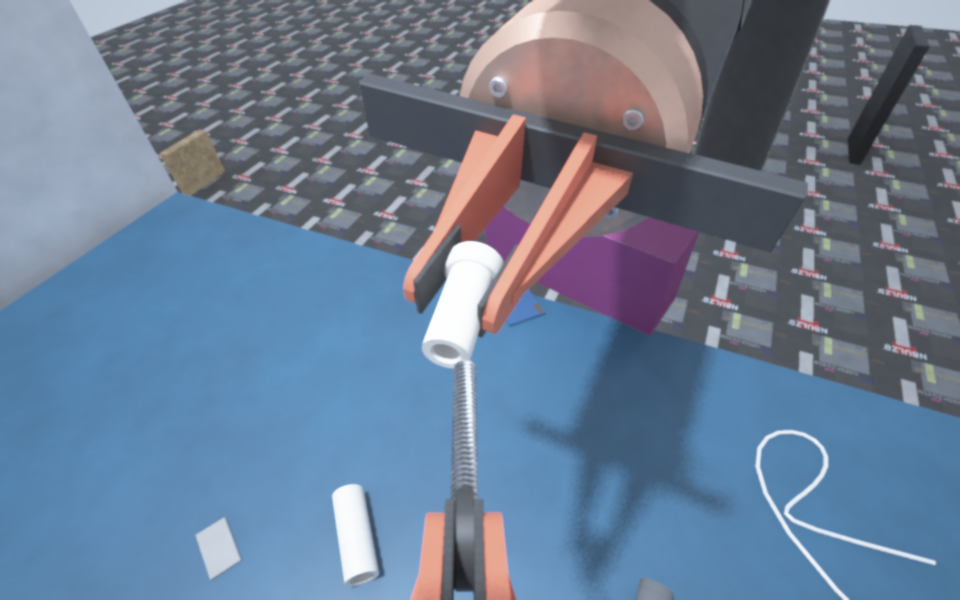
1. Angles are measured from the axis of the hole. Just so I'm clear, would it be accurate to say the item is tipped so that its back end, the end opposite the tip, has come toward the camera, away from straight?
Yes
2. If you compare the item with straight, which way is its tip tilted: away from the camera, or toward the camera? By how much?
Away from the camera, 12 degrees
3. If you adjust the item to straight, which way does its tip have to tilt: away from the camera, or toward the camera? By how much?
Toward the camera, 12 degrees
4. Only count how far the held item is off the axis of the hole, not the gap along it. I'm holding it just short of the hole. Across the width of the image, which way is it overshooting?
To the right.
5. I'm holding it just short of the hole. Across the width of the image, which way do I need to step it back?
To the left.
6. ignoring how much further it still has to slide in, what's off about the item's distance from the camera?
it's too close
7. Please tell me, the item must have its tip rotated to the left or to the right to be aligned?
To the right.
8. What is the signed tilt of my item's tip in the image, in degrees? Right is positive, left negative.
-12°
